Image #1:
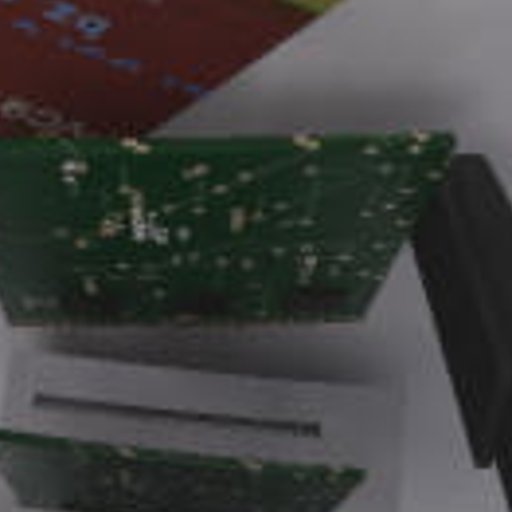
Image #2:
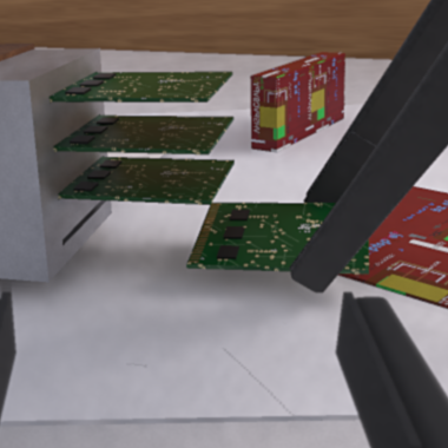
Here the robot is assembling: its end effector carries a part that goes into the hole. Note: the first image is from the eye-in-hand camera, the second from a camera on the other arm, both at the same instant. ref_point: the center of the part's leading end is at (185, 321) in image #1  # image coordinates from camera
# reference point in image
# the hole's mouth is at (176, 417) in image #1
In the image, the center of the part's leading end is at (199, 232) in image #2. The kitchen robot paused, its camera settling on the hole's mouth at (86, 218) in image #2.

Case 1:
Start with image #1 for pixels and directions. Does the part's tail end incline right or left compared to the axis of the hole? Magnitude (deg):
Left, 0.7°

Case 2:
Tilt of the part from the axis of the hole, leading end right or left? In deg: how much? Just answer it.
Right, 0.7°

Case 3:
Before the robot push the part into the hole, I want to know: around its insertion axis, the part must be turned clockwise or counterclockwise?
Clockwise

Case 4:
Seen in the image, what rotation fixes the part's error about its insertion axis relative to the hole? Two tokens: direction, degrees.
clockwise 7.1

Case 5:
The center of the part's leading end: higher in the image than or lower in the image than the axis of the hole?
Higher

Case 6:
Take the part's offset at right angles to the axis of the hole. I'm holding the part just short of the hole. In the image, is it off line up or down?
up

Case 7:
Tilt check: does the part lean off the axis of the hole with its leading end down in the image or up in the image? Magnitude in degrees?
Up, 1.9°

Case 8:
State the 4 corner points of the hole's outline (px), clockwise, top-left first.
(35, 393), (320, 424), (319, 438), (33, 407)

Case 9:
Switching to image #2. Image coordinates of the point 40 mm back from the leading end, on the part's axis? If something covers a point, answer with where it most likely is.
(309, 234)

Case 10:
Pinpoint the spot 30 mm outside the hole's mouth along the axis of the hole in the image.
(161, 222)

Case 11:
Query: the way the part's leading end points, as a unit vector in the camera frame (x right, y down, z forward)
[-0.96, 0.01, 0.29]

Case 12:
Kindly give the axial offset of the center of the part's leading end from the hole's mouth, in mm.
44.6 mm

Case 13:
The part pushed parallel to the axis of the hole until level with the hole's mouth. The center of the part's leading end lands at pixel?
(87, 226)

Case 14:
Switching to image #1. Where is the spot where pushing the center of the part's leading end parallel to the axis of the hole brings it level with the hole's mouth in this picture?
(177, 398)

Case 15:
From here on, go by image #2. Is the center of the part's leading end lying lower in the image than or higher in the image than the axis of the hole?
Lower
